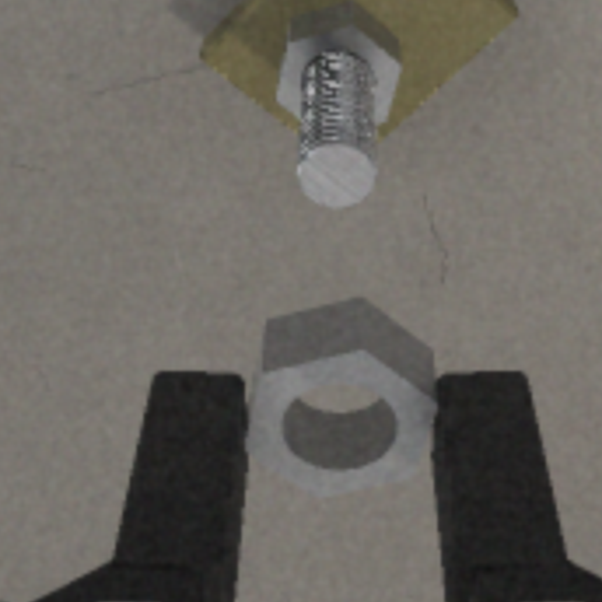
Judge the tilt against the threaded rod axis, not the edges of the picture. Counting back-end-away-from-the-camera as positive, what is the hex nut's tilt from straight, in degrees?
-6 degrees
